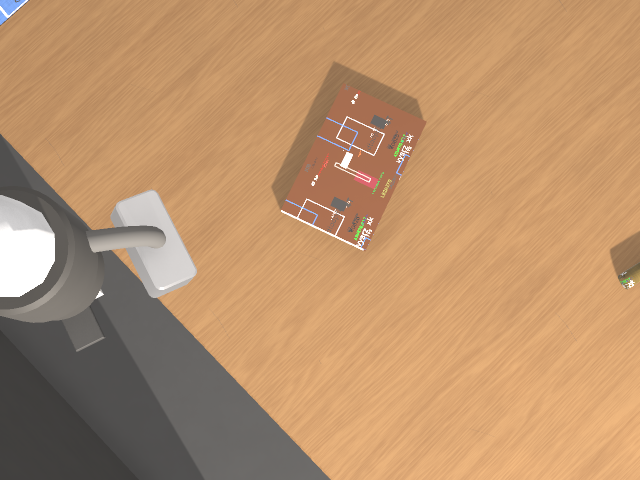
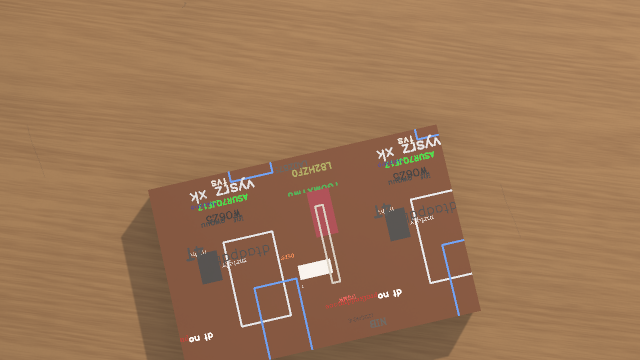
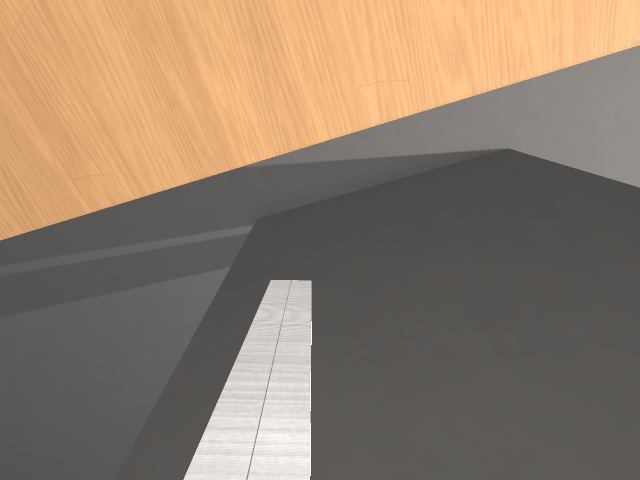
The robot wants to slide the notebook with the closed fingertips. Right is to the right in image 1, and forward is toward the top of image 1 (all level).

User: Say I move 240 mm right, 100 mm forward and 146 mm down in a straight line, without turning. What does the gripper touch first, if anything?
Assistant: Nothing
